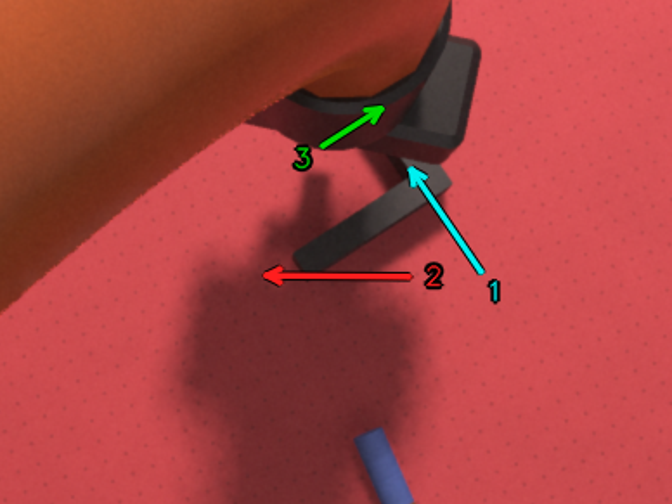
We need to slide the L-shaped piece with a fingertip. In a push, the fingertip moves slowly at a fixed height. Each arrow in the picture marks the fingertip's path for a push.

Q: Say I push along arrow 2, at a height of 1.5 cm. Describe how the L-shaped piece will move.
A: It slides, and turns clockwise by about 10° (seen from above).
